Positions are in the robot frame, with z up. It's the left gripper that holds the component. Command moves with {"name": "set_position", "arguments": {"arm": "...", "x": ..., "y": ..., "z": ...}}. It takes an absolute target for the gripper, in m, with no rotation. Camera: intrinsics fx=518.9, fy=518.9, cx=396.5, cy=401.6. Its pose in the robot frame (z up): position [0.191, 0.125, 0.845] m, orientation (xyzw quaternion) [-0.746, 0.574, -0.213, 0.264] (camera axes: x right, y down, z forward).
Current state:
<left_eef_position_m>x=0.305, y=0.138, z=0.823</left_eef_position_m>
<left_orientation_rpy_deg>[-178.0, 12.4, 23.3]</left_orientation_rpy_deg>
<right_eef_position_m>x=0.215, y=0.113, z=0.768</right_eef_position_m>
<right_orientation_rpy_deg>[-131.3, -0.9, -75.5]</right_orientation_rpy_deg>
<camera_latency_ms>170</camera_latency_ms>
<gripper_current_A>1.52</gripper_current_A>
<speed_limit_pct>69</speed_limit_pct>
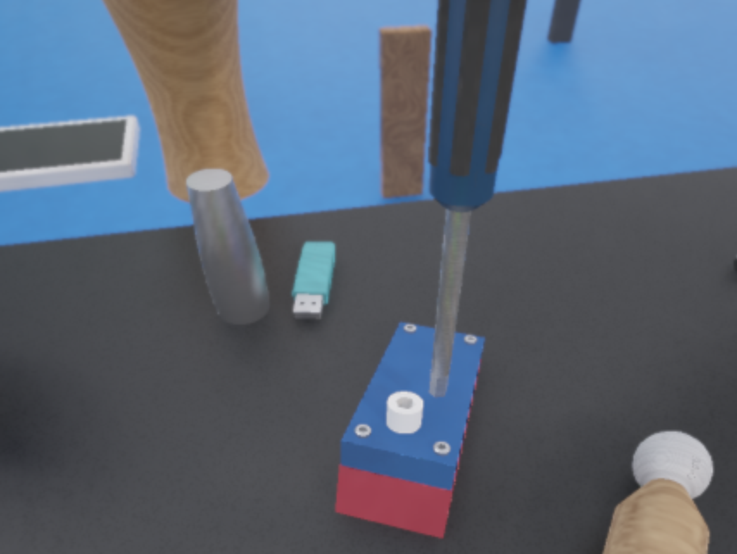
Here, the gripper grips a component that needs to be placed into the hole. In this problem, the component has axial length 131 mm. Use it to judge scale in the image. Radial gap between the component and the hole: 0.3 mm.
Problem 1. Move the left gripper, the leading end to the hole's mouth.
{"name": "set_position", "arguments": {"arm": "left", "x": 0.297, "y": 0.147, "z": 0.824}}
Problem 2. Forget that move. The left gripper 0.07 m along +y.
{"name": "set_position", "arguments": {"arm": "left", "x": 0.305, "y": 0.208, "z": 0.823}}
